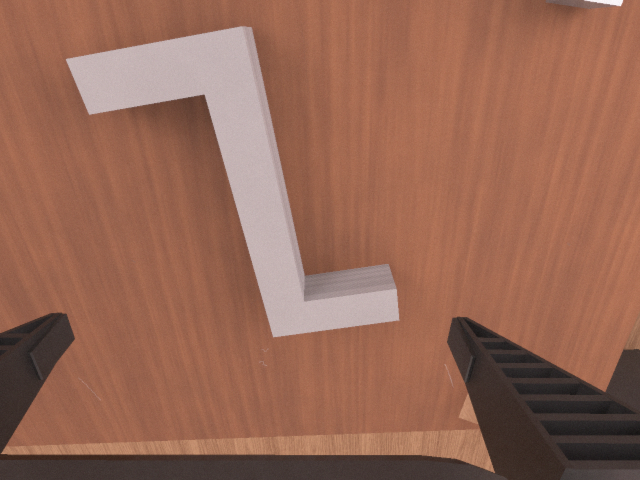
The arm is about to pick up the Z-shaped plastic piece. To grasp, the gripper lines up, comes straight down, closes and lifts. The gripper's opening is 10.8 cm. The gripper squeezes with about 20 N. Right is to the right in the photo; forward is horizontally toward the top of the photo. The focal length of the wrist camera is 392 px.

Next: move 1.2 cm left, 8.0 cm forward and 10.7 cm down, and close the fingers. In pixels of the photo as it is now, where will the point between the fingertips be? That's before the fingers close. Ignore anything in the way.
[249, 20]

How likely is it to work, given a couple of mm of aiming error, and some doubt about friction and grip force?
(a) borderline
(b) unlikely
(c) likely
b

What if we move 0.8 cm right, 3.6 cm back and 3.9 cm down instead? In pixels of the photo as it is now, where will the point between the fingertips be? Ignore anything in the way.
[298, 332]

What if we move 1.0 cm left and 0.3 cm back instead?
[227, 335]
